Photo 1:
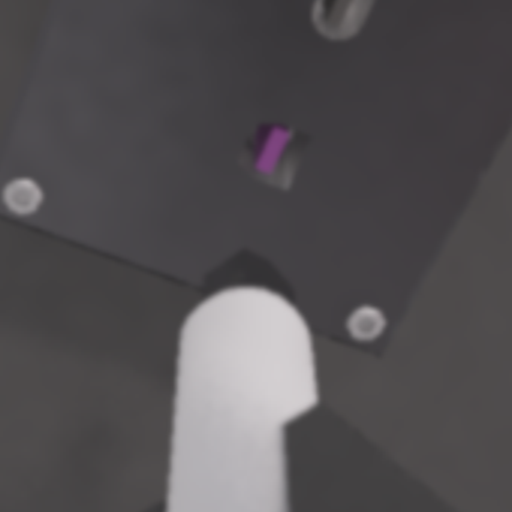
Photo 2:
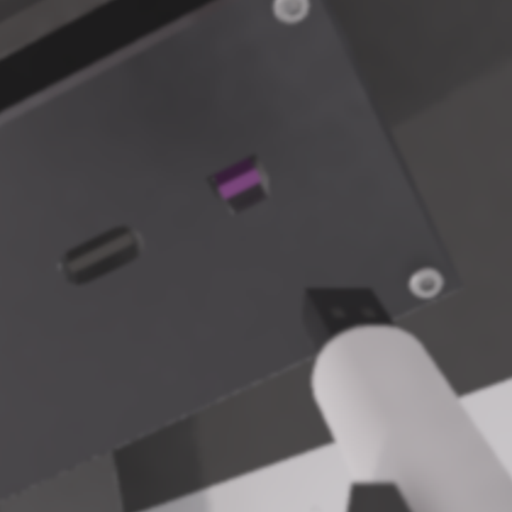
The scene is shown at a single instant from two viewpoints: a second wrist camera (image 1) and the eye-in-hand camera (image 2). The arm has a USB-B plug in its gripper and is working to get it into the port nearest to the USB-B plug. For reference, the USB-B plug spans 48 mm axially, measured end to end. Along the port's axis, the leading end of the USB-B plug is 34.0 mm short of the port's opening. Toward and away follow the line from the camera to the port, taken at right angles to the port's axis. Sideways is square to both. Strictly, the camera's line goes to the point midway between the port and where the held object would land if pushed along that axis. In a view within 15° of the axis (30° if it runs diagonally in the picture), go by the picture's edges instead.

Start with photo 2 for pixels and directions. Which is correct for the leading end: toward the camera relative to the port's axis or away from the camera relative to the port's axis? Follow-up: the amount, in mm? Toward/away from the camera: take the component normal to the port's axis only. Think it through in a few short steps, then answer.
Photo 2: leading end at (334, 313), port at (241, 186)
Photo 1: leading end at (244, 284), port at (272, 153)
Let g be the gap along the axis, d the offset away from photo 2's camera, and s the offset to the right in photo 2
s ≈ 2.6 mm
In photo 2 it looks 18.6 mm out along the axis: 0.45 g + 0.89 d - 0.02 s = 18.6
In photo 1 it looks 13.8 mm out along the axis: 0.39 g - 0.43 d + 0.81 s = 13.8
Solving: g = 34.1 mm, d = 3.7 mm
Final answer: Away, 3.7 mm

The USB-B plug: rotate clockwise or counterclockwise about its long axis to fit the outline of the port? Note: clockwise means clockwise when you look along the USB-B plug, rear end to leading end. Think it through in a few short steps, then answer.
Across its leading end, its midline runs from (301, 313) to (367, 313)
Matched to the port, that would run from (304, 327) to (364, 299)
So it's rolled about 29° clockwise
Final answer: Counterclockwise

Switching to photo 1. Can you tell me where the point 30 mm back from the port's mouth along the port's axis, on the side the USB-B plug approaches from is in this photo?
(283, 258)

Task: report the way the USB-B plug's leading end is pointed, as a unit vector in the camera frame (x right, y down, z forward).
[0.02, -0.42, 0.91]

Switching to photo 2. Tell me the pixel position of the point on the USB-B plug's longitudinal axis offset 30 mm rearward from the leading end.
(435, 489)

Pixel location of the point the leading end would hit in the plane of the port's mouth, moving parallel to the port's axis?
(266, 197)

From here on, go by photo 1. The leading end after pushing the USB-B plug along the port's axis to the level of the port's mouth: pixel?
(239, 160)

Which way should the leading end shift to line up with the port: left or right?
Right
